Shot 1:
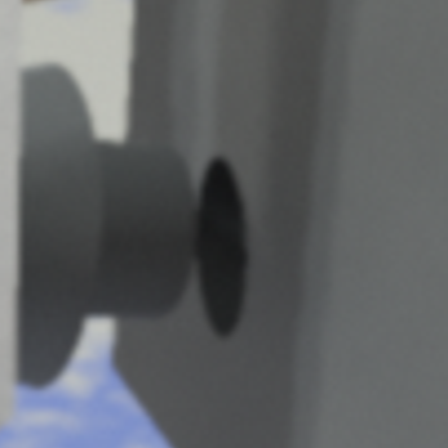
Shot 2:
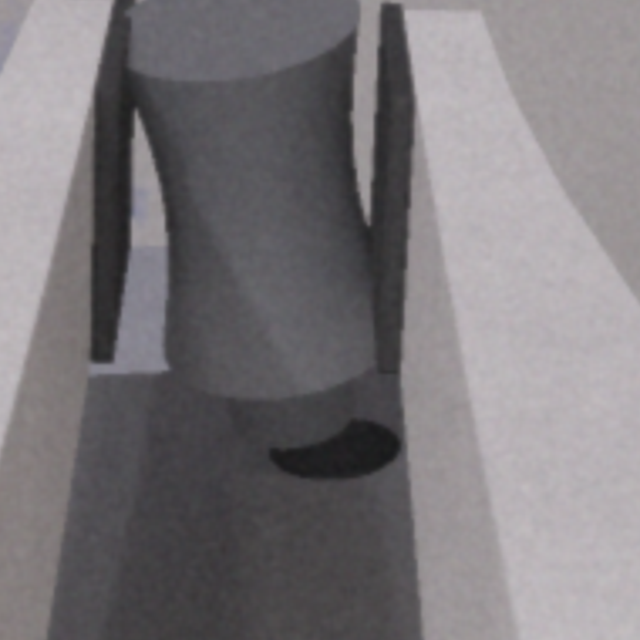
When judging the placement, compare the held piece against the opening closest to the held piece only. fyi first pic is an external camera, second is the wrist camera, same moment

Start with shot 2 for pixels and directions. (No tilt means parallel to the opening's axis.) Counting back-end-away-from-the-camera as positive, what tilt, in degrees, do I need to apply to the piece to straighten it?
6 degrees
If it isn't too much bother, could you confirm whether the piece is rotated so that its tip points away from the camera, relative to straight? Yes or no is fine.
Yes
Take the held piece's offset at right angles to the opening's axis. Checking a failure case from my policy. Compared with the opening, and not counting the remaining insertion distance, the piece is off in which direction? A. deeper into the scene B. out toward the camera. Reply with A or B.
B
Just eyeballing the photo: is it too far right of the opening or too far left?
It's too far left.
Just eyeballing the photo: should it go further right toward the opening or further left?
It should go further right.
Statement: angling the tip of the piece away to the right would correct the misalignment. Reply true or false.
false
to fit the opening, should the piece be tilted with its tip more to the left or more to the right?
left
